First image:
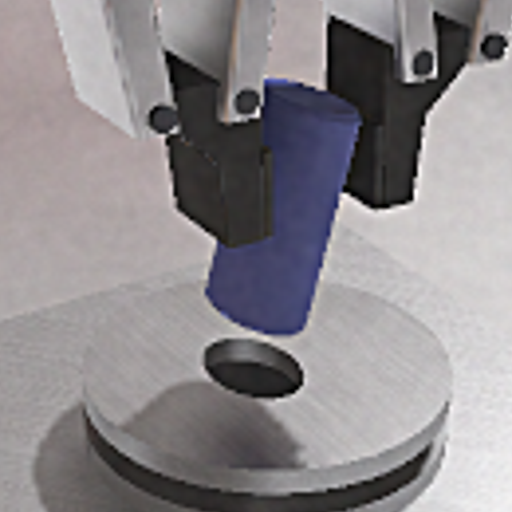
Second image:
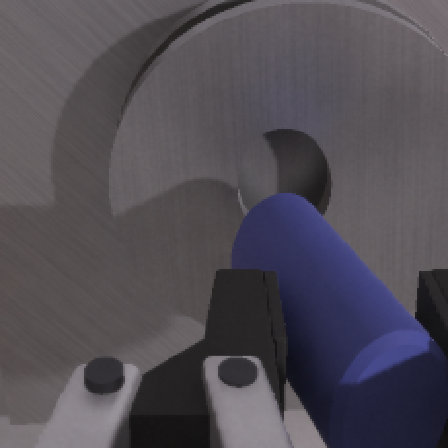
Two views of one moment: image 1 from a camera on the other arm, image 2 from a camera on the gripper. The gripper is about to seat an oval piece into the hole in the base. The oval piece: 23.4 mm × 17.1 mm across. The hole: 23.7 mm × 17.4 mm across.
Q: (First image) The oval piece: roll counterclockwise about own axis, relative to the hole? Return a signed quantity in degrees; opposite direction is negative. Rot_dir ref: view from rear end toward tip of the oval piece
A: -4
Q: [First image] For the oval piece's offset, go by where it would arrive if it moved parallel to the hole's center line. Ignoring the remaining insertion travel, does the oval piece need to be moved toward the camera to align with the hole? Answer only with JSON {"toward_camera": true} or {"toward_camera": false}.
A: {"toward_camera": false}
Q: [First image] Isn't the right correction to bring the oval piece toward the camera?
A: No
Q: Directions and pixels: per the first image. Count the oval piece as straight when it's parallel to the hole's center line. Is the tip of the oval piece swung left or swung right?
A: It's swung left.
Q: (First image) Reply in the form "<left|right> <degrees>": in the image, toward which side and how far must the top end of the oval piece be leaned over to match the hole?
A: left 12
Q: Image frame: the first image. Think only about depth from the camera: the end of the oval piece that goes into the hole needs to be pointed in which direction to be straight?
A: Away from the camera
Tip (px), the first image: (253,314)
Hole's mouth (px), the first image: (252,367)
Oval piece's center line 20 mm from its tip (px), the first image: (279,210)
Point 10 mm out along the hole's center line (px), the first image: (253,322)
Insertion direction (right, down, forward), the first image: [0.00, 0.81, 0.58]
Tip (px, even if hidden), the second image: (276,252)
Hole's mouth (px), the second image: (284,186)
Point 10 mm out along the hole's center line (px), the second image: (290,214)
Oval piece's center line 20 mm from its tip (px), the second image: (325,320)
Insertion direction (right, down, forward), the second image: [0.00, -0.33, 0.95]
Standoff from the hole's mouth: 15 mm
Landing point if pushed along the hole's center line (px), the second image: (268,207)
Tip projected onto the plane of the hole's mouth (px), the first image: (251,382)
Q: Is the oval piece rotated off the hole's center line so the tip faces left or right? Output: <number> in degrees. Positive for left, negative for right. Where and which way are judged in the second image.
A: +16
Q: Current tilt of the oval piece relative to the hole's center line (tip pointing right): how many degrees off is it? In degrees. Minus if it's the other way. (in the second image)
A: -16
